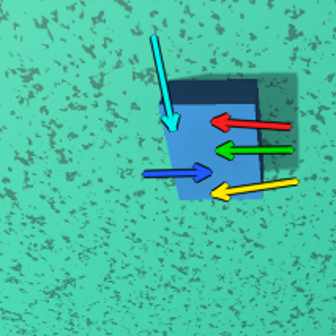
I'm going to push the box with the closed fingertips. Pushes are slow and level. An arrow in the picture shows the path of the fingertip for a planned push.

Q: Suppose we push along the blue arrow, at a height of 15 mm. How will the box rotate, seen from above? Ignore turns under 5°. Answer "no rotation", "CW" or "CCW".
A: CCW
